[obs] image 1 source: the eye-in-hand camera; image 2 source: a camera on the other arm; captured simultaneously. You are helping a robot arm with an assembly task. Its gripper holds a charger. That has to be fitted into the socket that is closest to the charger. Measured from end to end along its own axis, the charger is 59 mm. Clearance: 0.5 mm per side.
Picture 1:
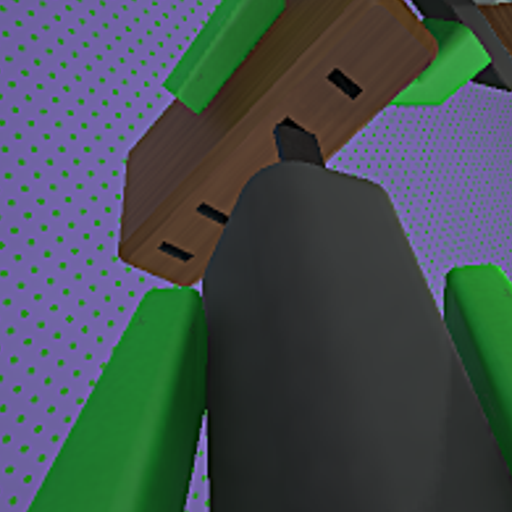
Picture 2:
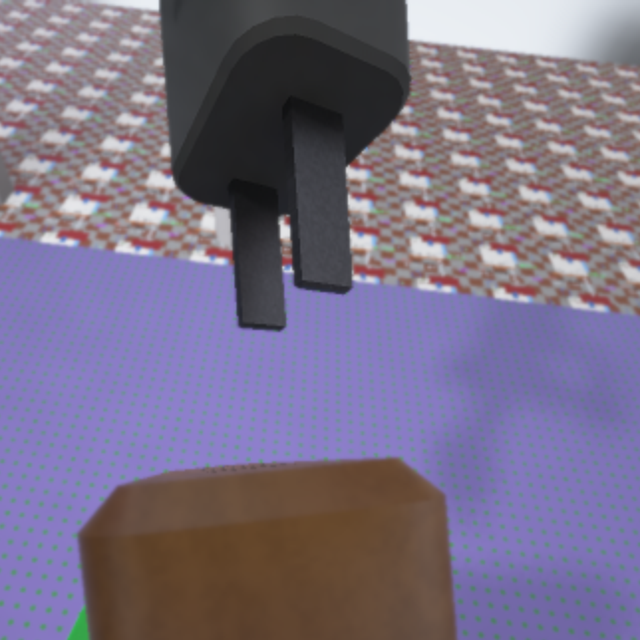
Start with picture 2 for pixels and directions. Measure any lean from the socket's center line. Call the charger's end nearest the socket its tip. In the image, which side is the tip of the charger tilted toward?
Left
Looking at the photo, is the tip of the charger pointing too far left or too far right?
It's pointing too far left.
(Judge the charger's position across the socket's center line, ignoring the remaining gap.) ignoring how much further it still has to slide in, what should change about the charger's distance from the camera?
make it closer
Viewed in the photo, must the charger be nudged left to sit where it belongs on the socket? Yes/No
Yes
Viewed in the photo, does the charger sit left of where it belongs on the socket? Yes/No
No
